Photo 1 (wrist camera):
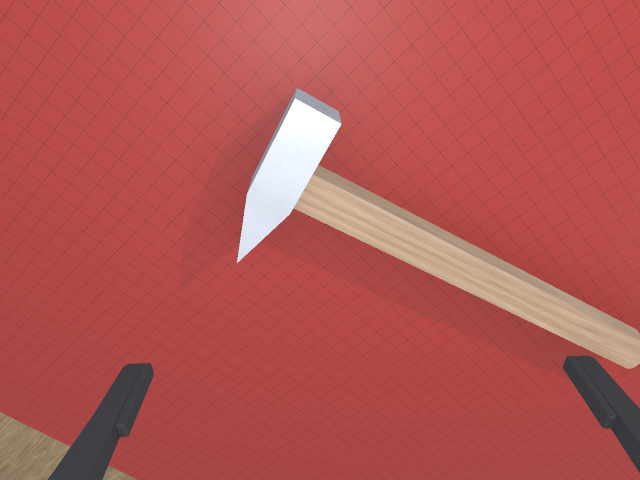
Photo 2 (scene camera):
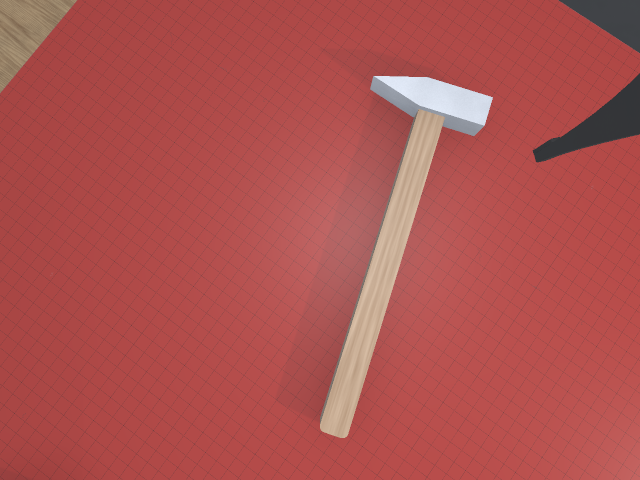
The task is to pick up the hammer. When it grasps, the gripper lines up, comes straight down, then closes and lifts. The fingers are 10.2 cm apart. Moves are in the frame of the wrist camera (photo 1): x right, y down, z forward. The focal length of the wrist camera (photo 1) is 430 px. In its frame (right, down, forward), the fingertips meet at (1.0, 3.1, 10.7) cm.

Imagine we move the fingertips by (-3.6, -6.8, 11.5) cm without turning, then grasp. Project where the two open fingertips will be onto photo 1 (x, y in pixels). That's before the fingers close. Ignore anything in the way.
(170, 169) and (368, 166)

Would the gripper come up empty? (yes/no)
no

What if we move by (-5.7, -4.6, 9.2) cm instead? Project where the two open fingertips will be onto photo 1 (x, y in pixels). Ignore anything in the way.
(107, 208) and (328, 205)

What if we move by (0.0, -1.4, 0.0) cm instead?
(153, 313) and (563, 306)
